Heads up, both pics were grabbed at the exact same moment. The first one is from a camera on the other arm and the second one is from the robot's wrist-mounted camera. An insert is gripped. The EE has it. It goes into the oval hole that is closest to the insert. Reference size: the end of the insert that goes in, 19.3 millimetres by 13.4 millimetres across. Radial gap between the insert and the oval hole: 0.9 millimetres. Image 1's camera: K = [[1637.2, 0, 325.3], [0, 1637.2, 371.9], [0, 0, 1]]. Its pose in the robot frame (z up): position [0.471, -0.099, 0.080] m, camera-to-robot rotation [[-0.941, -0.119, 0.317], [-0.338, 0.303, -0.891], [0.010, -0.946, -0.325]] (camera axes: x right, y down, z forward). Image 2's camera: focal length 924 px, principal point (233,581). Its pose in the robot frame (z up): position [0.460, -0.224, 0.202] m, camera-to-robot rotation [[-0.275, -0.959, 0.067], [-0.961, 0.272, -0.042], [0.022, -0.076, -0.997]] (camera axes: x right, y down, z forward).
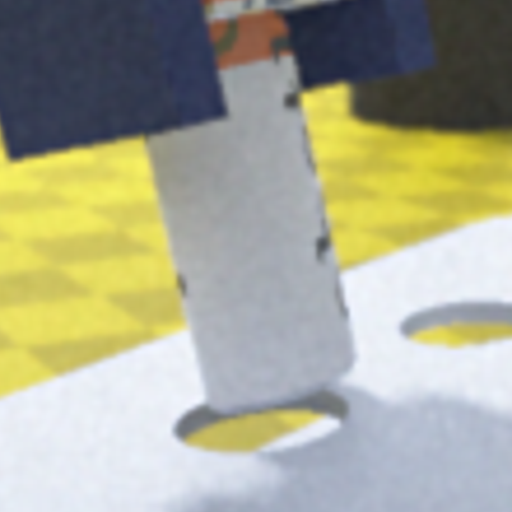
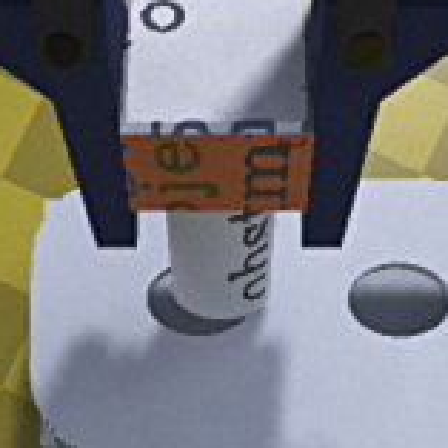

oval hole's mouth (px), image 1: (262,417)
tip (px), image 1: (285,388)
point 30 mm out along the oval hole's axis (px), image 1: (261,118)
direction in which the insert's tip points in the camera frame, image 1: [0.22, 0.96, 0.19]
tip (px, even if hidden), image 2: (221,292)
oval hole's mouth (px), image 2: (199,298)
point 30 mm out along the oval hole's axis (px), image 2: (196,229)
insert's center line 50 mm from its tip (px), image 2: (217,77)
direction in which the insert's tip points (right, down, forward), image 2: [0.00, 0.34, 0.94]
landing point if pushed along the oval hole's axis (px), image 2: (221,296)
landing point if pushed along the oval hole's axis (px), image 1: (285,404)
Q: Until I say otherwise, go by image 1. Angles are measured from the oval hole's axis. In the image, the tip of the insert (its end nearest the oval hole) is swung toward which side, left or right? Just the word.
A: right
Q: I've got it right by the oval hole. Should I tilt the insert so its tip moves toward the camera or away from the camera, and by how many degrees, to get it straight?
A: Tip away from the camera, 8.4°
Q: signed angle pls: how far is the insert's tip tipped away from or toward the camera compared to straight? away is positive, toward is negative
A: -8.4°
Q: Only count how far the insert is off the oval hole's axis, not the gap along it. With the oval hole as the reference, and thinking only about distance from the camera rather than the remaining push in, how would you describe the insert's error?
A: Further from the camera than the target
